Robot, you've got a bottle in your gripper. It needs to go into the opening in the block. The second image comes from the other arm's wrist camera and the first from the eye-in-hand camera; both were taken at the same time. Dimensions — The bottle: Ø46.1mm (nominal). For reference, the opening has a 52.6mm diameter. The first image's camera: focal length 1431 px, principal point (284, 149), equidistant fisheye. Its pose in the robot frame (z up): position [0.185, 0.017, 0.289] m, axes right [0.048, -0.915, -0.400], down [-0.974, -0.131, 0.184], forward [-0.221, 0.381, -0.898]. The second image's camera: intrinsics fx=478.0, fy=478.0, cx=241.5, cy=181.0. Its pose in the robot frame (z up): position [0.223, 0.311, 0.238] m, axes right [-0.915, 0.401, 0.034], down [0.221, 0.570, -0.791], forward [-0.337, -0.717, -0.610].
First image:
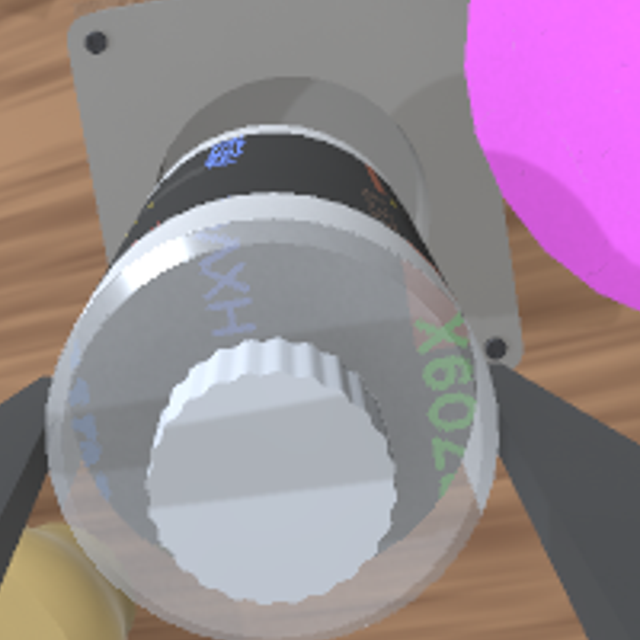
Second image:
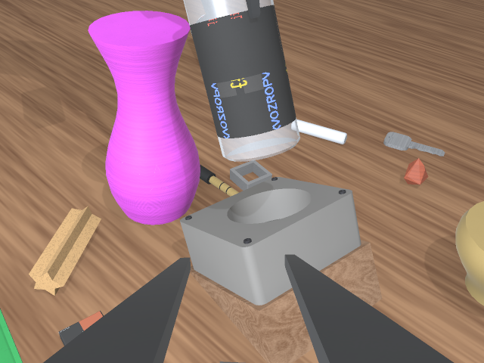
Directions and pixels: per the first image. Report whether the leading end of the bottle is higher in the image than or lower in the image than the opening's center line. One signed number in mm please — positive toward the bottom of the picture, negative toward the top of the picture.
+1.7
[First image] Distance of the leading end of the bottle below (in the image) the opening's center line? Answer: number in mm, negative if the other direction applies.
+1.7
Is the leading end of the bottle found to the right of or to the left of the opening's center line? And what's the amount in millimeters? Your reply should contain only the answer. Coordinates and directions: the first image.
3.6 mm left
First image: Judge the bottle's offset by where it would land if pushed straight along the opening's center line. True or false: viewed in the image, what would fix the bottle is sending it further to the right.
True
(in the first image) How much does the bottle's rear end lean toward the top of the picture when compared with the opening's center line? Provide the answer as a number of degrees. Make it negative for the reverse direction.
+0.4
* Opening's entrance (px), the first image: (291, 215)
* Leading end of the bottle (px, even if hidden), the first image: (274, 263)
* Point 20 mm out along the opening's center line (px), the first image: (294, 235)
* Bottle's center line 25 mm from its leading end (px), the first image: (273, 296)
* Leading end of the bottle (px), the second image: (261, 149)
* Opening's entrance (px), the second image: (268, 204)
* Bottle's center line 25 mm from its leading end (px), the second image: (252, 107)
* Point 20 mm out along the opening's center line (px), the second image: (261, 174)
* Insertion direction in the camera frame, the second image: [0.22, 0.93, 0.29]
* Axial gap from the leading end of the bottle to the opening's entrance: 35.8 mm
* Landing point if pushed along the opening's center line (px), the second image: (274, 205)
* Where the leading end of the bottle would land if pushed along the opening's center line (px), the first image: (272, 224)
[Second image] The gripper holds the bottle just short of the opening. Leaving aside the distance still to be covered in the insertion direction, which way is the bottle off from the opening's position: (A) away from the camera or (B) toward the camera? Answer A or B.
B
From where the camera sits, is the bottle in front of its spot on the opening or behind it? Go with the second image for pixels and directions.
in front
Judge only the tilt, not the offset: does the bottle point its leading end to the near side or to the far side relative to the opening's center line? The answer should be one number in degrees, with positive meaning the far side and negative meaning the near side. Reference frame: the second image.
+0.8
